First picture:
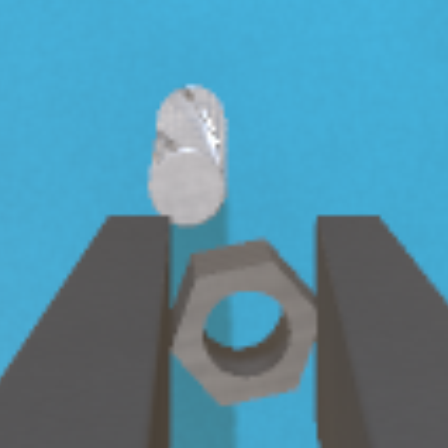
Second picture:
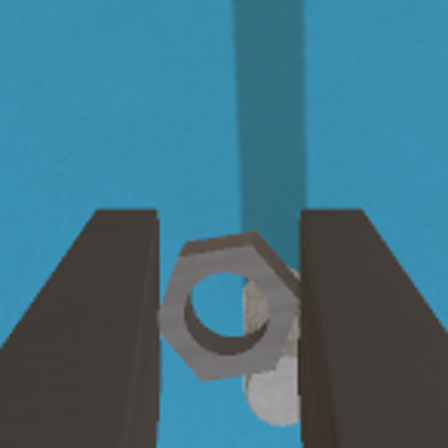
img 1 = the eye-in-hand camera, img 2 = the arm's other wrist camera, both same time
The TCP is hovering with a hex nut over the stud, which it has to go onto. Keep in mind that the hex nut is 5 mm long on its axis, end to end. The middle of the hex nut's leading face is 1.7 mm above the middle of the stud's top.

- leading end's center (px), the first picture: (239, 306)
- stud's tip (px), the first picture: (187, 188)
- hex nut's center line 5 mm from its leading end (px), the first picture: (246, 333)
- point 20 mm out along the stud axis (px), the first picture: (182, 269)
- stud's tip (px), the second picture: (282, 391)
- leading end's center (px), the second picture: (232, 296)
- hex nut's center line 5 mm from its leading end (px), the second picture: (226, 313)
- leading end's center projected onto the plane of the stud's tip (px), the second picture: (232, 289)
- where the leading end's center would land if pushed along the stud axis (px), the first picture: (239, 299)
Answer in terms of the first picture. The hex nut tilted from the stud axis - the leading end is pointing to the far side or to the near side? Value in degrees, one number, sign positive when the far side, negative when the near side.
-4
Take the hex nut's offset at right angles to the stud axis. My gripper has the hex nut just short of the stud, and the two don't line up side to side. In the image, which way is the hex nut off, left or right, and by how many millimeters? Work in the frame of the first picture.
Right, 3.9 mm
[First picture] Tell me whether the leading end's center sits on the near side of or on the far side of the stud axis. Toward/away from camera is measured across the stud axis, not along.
far side
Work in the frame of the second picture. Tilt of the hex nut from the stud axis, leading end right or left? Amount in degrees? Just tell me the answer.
5° right
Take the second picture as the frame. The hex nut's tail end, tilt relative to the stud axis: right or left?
left
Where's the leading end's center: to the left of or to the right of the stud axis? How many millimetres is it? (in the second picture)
3.6 mm left
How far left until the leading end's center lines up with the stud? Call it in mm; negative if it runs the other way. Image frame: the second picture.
-3.6
